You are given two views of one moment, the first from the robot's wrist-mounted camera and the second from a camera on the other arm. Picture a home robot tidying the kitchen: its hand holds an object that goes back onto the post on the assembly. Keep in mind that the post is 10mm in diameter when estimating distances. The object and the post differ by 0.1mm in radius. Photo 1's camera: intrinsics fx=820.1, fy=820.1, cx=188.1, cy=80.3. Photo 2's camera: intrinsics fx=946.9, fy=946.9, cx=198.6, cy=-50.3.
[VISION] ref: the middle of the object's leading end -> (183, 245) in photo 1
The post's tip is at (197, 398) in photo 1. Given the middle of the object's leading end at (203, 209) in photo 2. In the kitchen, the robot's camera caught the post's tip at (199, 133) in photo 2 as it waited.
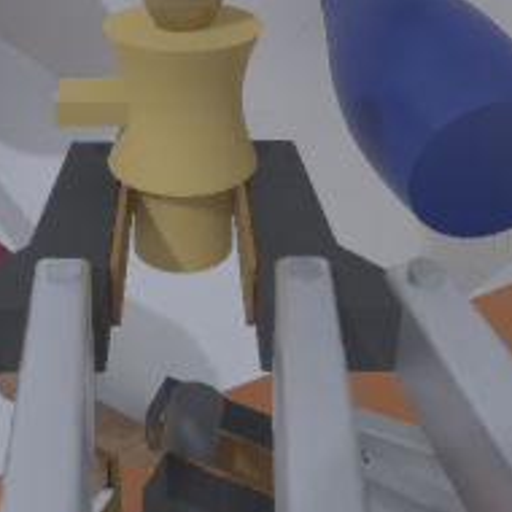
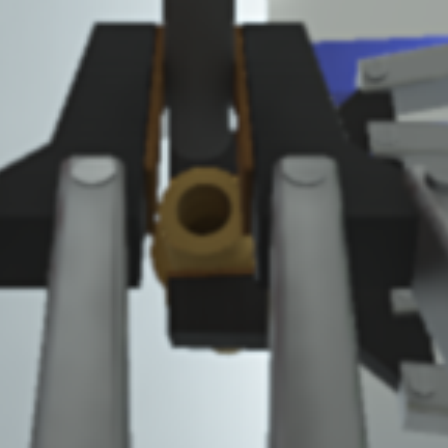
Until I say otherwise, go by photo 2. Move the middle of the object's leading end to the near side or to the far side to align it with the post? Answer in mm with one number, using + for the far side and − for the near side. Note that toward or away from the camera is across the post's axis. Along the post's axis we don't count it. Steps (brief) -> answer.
Photo 2: leading end at (203, 209), post at (199, 133)
Photo 1: leading end at (183, 245), post at (197, 398)
Let g be the gap along the axis, d the offset away from photo 2's camera, and s the offset to the right in photo 2
s ≈ 0.8 mm
In photo 2 it looks 13.4 mm out along the axis: 0.62 g - 0.78 d = 13.4
In photo 1 it looks -7.2 mm across the axis (right is positive): -0.99 d + 0.15 s = -7.2
Solving: g = 30.9 mm, d = 7.4 mm
Final answer: -7.4

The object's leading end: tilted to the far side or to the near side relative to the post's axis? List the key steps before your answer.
Leading end at (203, 209)
20 mm back along its center line: (213, 253)
If it were straight, that would be at (203, 268)
The difference has a component of 14.3 px to the far side
At about 4.61 px/mm, that's 14.3 / 4.61 = 3.1 mm
Its back end leans asin(3.1 / 20) = 9° that way, so its leading end points to the near side
Final answer: near side

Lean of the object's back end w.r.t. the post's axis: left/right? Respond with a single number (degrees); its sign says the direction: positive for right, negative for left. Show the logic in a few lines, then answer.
Leading end at (203, 209)
20 mm back along its center line: (213, 253)
If it were straight, that would be at (203, 268)
The difference has a component of 9.6 px right
At about 5.12 px/mm, that's 9.6 / 5.12 = 1.9 mm
Its back end leans asin(1.9 / 20) = 5° that way, so its leading end points left
Final answer: 5
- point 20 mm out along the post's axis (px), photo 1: (215, 303)
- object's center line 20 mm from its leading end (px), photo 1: (182, 139)
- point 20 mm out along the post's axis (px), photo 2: (199, 209)
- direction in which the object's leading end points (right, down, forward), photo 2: [-0.09, -0.65, -0.76]
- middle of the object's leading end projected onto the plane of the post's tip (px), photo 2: (204, 96)
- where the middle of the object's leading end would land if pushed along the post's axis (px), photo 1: (157, 397)

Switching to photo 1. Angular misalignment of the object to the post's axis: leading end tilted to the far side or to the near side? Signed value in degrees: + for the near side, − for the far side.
-7

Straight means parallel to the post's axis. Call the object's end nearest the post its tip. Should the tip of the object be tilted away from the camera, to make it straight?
No
